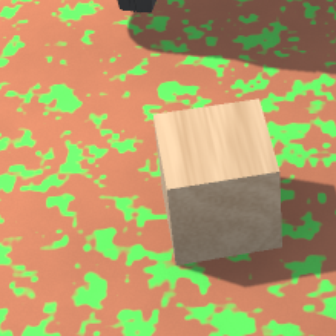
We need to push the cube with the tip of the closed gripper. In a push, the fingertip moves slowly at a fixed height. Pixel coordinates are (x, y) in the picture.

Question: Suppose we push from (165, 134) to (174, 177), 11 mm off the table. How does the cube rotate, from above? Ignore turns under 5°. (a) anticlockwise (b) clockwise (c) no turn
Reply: a
